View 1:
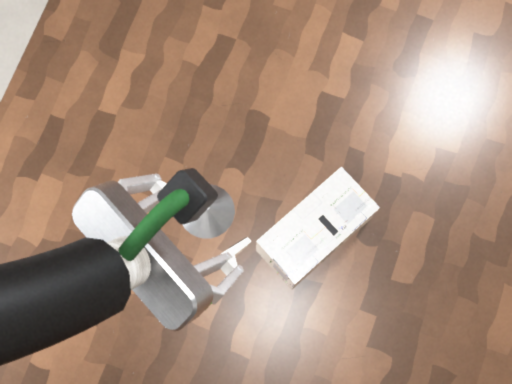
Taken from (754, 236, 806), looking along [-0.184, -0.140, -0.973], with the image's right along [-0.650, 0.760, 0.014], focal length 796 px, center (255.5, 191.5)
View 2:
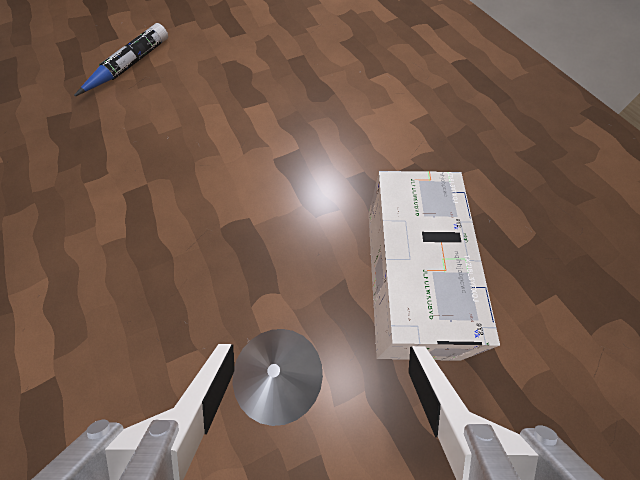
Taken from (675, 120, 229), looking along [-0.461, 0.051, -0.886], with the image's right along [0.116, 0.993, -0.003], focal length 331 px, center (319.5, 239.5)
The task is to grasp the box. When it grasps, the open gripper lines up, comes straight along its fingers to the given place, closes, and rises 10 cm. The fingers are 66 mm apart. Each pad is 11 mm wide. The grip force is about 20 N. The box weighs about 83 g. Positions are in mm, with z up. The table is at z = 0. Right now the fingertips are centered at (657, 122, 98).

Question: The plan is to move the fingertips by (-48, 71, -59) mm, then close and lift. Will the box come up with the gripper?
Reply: Yes.
